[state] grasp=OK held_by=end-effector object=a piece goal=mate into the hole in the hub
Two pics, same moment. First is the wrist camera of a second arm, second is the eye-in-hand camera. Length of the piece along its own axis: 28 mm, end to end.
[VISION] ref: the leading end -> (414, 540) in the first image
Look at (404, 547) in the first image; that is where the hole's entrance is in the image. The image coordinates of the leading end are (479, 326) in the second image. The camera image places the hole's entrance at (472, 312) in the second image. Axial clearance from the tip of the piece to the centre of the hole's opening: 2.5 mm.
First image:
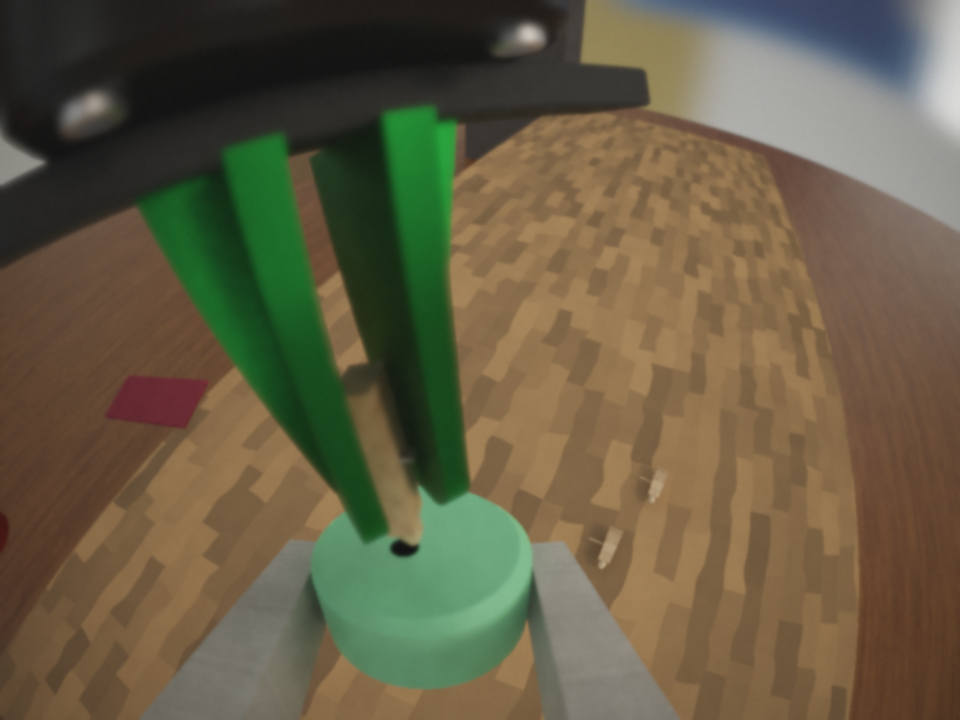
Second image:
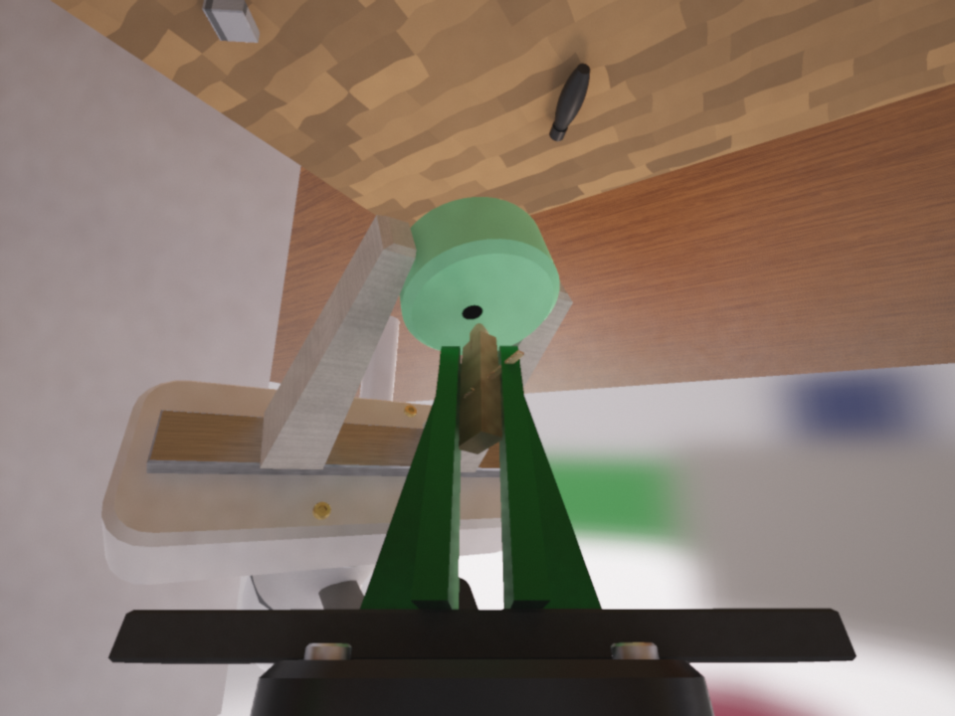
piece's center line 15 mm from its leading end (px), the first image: (386, 464)
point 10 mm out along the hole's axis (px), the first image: (398, 496)
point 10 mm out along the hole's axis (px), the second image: (481, 347)
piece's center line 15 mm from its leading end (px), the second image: (479, 383)
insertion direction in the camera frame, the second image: [-0.19, -0.79, 0.58]
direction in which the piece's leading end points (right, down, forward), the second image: [0.00, -0.81, 0.58]
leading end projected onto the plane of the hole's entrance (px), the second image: (476, 317)
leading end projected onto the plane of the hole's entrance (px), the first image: (415, 552)

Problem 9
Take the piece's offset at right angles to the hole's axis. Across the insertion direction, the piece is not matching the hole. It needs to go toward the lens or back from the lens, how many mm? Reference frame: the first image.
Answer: Back from the lens, 1.4 mm.

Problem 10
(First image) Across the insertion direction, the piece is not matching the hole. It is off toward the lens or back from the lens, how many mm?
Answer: Toward the lens, 1.4 mm.

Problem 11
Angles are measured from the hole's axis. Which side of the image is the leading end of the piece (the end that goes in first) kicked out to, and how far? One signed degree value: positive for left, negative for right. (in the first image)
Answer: -10.2°

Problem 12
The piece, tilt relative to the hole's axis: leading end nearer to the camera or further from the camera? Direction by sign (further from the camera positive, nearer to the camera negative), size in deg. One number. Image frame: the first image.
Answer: 4.3

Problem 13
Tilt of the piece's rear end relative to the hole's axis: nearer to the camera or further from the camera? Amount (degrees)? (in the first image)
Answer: 4.3° nearer

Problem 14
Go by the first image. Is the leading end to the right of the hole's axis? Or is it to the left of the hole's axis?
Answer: right

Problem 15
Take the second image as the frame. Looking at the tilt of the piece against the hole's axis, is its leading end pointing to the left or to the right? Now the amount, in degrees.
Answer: 11.0° right

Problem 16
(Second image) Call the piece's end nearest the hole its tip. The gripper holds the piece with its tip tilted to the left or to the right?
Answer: The tip is tilted to the right.
